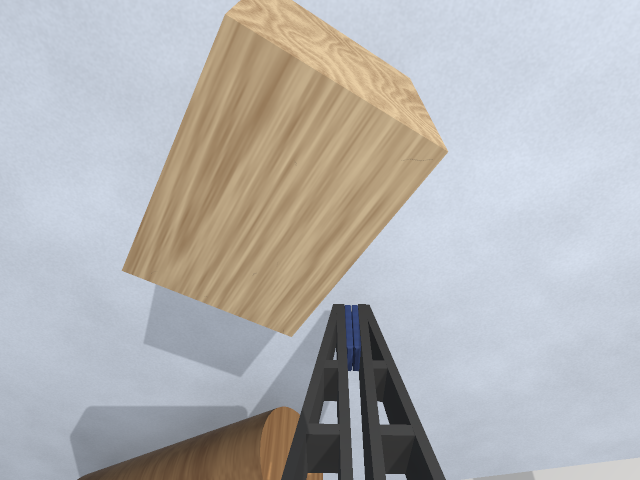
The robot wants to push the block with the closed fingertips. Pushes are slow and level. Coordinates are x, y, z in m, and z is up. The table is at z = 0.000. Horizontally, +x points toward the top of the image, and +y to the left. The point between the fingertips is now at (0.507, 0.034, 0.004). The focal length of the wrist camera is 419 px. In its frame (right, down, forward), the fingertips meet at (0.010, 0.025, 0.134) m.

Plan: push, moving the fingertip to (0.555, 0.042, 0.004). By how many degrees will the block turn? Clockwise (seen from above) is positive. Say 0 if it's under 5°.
0
